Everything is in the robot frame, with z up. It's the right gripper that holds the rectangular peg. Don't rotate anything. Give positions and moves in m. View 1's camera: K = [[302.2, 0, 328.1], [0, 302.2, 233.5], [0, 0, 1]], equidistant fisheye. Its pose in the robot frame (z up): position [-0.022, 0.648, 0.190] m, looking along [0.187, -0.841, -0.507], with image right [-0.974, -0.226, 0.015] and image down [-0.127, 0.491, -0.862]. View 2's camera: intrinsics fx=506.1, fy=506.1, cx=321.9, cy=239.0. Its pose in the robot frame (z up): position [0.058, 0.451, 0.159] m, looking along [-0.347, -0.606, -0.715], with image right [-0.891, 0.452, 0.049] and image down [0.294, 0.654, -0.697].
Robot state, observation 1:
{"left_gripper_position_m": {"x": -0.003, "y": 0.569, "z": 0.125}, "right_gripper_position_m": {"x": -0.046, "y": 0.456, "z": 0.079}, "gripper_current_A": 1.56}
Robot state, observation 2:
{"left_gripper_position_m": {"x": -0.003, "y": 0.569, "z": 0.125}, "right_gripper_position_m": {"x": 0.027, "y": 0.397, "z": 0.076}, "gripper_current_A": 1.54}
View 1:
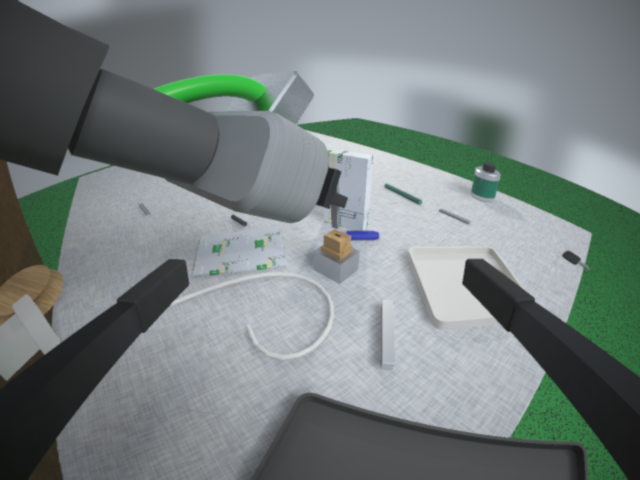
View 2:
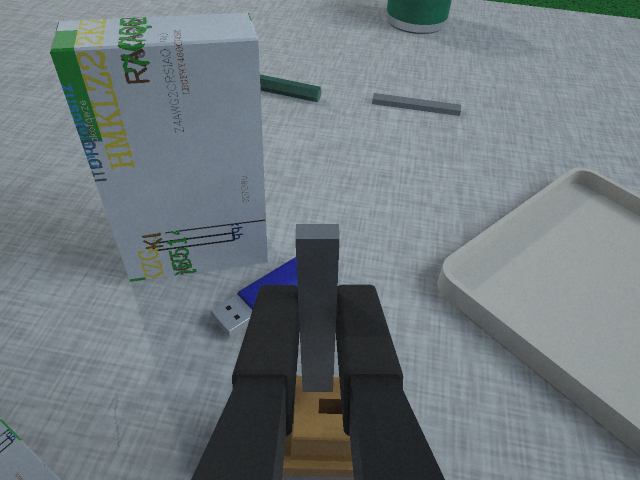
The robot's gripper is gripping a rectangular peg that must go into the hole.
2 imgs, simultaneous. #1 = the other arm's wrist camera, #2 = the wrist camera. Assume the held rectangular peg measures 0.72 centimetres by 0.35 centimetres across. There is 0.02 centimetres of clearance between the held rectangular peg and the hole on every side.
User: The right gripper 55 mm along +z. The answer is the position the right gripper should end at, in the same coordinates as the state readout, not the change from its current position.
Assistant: {"x": 0.027, "y": 0.397, "z": 0.131}
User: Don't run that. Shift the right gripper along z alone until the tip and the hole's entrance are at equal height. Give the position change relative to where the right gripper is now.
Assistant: {"x": 0.000, "y": 0.000, "z": -0.006}
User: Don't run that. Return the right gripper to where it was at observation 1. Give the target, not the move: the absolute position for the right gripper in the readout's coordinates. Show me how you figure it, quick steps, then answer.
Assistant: Now at {"x": 0.027, "y": 0.397, "z": 0.076}
Move by {"x": -0.073, "y": 0.059, "z": 0.003}
x: 0.027 - 0.073 = -0.046
y: 0.397 + 0.059 = 0.456
z: 0.076 + 0.003 = 0.079
Answer: {"x": -0.046, "y": 0.456, "z": 0.079}
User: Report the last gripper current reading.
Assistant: 1.54 A
